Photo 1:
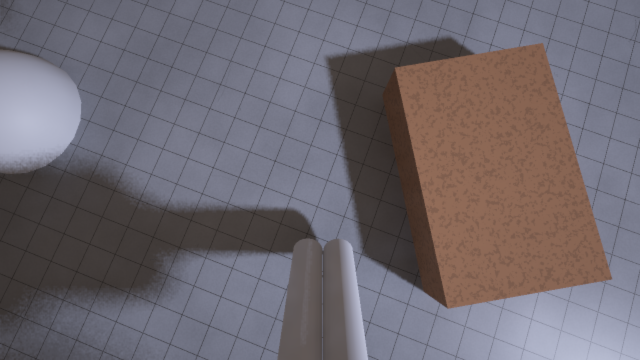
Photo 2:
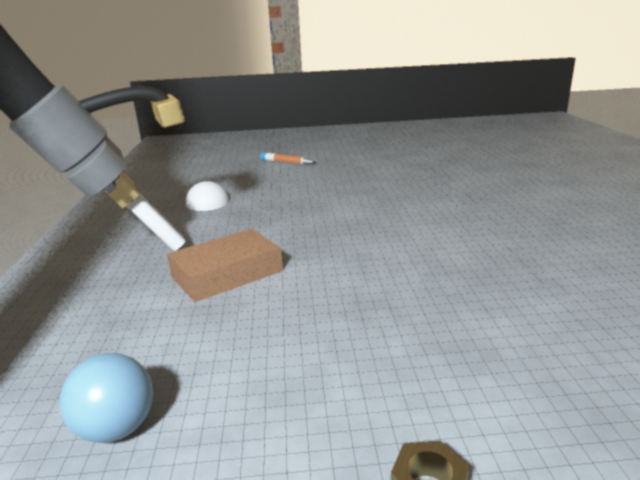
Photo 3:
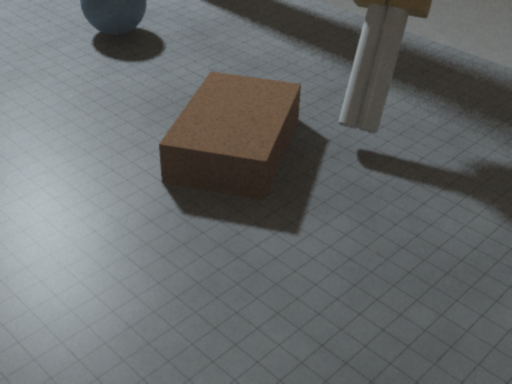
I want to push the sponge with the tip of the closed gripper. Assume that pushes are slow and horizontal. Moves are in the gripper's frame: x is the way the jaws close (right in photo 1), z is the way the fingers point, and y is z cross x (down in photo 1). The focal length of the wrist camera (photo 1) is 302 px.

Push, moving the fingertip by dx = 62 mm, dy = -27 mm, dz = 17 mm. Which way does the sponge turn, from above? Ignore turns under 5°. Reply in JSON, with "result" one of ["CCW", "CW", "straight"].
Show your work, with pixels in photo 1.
The push goes from (322, 253) to (458, 182).
In photo 1, it goes mostly right.
The center of mass is at (480, 173).
The push's line passes through the center of mass.
Pushing right, through the center of mass, slides it with almost no turn.
Answer: {"result": "straight"}

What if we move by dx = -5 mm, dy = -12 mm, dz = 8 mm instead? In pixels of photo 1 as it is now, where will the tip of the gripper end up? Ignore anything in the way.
(312, 219)

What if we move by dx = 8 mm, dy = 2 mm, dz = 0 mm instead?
(341, 257)
